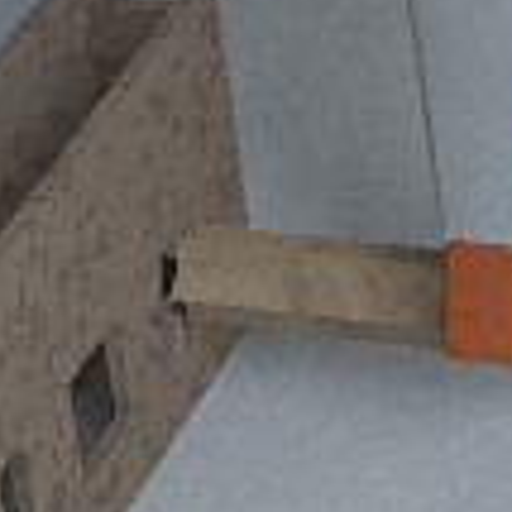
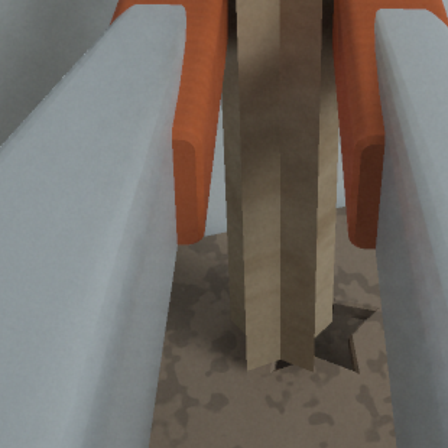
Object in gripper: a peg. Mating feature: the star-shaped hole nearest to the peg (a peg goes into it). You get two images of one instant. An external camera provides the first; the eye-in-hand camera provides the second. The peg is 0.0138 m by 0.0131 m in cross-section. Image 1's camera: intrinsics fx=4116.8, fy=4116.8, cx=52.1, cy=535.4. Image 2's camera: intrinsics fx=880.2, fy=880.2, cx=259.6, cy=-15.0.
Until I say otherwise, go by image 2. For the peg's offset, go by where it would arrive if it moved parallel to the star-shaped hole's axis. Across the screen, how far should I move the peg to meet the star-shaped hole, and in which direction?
4.4 mm to the right
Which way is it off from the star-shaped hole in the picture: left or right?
Left
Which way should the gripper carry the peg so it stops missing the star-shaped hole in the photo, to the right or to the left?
It should carry it to the right.
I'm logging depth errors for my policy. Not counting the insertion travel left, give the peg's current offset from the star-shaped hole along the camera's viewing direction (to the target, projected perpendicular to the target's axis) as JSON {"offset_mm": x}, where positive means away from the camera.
{"offset_mm": -2.0}
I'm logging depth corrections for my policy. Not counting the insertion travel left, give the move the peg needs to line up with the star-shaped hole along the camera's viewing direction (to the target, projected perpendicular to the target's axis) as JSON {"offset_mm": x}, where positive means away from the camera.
{"offset_mm": 2.0}
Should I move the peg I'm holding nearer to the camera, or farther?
I should move it farther.
